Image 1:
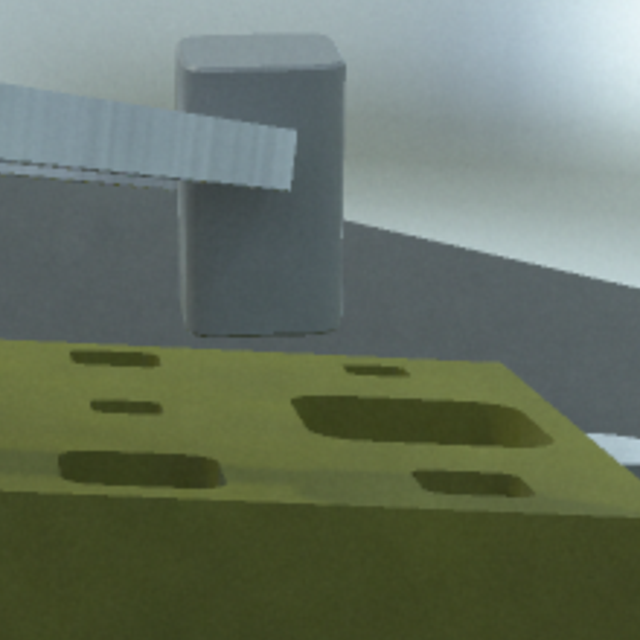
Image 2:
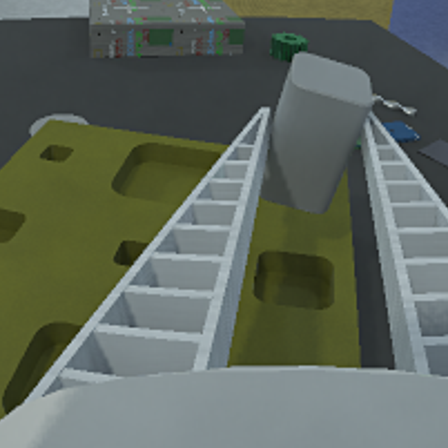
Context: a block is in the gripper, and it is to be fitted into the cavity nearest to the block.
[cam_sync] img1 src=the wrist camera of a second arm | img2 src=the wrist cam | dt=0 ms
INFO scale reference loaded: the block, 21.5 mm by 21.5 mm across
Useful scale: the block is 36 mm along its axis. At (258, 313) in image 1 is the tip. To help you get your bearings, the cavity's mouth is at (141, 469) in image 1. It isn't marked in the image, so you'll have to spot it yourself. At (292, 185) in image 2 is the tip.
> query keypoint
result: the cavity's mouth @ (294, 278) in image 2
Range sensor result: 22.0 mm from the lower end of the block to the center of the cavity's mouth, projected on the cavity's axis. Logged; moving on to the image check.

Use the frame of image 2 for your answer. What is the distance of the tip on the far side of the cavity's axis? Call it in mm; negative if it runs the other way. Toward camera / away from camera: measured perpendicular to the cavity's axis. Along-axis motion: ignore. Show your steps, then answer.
Image 2: tip at (292, 185), cavity at (294, 278)
Image 1: tip at (258, 313), cavity at (141, 469)
Let g be the gap along the axis, d the offset away from image 2's camera, and s the offset to the right in image 2
s ≈ -4.9 mm
In image 2 it looks 26.5 mm out along the axis: 0.74 g + 0.67 d + 0.01 s = 26.5
In image 1 it looks 15.3 mm across the axis (right is positive): 1.0 d + 0.01 s = 15.3
Solving: g = 22.0 mm, d = 15.3 mm
Answer: 15.3
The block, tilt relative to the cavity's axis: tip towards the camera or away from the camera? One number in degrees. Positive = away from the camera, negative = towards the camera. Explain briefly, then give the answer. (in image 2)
If it were straight, the block would be seen about 58° from end-on
It's seen about 54° from end-on
Its top leans 58 - 54 = 4° towards the camera, so its tip points away from the camera
Answer: 4
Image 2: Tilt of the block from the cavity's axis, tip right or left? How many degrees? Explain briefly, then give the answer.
Tip at (292, 185)
30 mm back along its center line: (325, 97)
If it were straight, that would be at (306, 89)
The difference has a component of 19.3 px right
At about 3.81 px/mm, that's 19.3 / 3.81 = 5.1 mm
Its top leans asin(5.1 / 30) = 10° that way, so its tip points left
Answer: Left, 10 degrees
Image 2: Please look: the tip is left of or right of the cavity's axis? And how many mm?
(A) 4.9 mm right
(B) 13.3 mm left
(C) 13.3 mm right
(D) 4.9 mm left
D
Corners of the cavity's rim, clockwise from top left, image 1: (57, 448), (216, 455), (229, 490), (60, 483)
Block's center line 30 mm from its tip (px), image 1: (259, 97)
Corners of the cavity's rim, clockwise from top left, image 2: (259, 248), (333, 257), (335, 311), (250, 301)
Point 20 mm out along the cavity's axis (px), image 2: (304, 224)
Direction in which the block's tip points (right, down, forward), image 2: [-0.28, 0.83, 0.48]
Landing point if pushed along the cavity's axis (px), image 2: (284, 243)
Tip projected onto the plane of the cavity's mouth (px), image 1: (248, 467)
